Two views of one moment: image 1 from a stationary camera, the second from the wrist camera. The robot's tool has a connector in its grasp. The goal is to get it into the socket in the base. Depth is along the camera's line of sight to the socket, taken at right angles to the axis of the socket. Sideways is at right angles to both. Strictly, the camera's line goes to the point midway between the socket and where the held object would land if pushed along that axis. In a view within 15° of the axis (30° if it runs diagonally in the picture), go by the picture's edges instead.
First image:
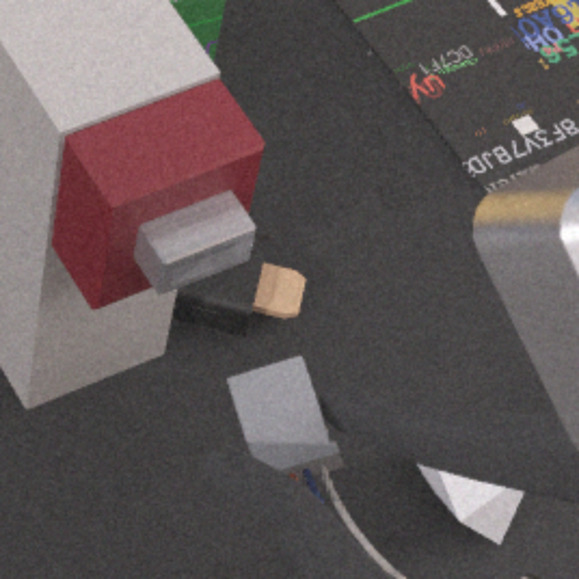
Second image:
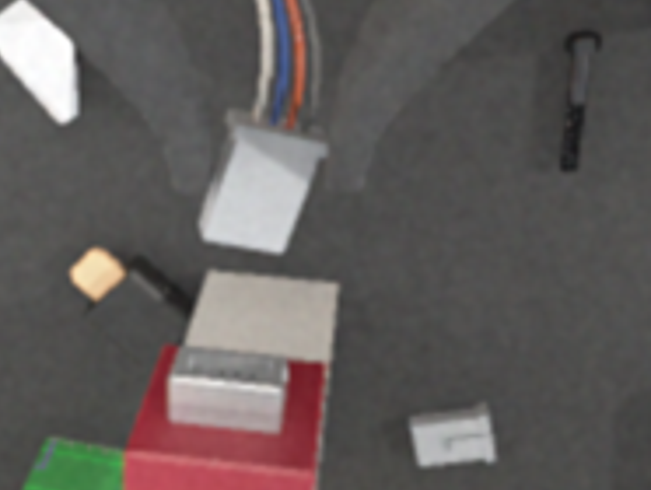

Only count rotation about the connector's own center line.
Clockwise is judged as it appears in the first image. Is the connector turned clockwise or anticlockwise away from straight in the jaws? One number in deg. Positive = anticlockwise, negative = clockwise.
+12.3

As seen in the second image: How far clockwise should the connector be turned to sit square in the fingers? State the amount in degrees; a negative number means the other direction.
+12.3
